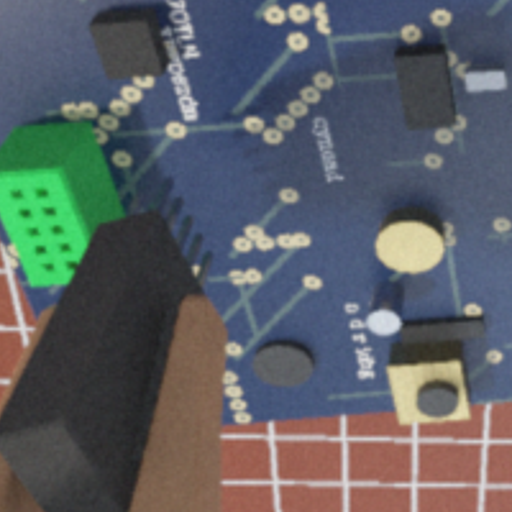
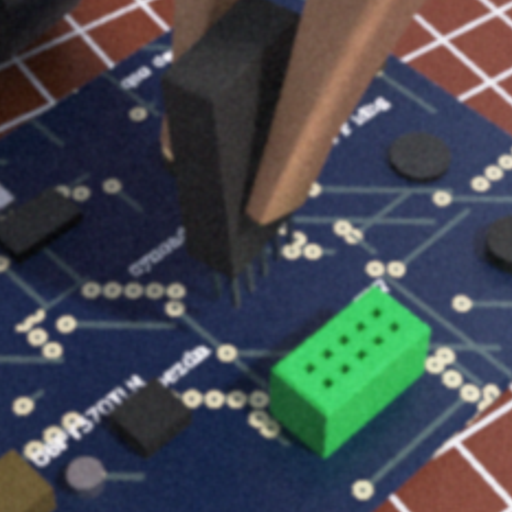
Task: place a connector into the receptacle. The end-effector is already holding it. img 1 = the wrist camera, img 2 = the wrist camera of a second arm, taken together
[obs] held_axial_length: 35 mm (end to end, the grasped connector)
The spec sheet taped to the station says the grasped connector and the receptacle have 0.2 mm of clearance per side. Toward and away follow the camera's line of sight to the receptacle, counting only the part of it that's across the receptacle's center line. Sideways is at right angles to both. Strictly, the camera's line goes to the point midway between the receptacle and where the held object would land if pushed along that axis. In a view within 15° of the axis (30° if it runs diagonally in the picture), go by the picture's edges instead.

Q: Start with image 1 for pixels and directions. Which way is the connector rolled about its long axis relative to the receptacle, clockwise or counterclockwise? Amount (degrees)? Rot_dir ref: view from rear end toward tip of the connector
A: counterclockwise, 10°
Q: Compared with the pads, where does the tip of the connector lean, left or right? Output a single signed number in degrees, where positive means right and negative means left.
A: -4
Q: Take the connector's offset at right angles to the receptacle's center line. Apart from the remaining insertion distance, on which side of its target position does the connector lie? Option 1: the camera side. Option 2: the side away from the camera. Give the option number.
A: 1
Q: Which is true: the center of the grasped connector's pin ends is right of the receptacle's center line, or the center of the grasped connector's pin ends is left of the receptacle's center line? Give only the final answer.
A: right
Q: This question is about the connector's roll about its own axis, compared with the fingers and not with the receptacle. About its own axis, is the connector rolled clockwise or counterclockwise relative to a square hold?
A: counterclockwise
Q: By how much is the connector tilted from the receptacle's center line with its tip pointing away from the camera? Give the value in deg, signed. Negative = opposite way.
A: 4
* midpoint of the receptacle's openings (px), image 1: [45, 231]
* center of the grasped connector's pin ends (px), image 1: [178, 221]
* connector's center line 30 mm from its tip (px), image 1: [86, 443]
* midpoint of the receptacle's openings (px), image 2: [351, 346]
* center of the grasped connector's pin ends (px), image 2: [254, 269]
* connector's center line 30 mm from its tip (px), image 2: [234, 77]
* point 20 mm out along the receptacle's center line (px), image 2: [362, 226]
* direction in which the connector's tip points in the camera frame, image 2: [0.05, 0.67, 0.74]
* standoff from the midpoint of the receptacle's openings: 0.5 mm
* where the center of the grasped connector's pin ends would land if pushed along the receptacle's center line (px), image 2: [254, 272]
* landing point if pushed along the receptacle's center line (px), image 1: [179, 218]
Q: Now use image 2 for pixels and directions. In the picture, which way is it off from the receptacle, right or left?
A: left
